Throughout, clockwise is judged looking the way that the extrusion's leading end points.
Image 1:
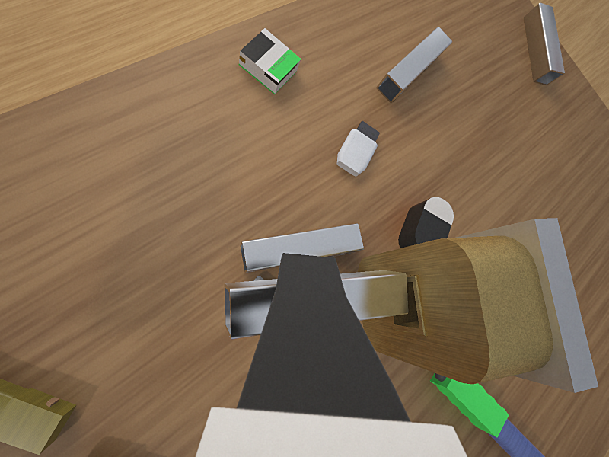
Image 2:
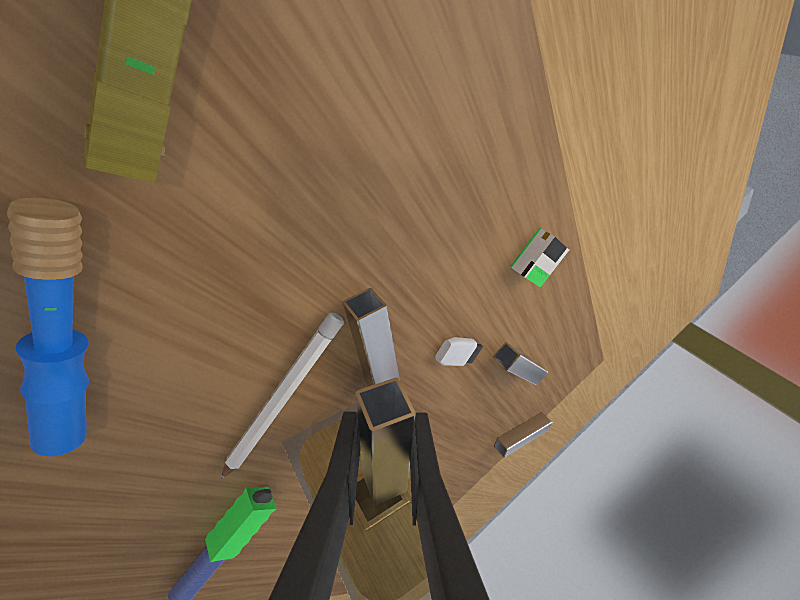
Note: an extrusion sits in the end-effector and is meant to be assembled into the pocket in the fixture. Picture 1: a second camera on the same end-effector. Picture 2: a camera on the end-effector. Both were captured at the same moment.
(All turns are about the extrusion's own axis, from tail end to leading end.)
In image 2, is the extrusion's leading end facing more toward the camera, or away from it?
Away
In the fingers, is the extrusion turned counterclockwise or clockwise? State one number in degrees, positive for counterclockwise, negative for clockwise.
23
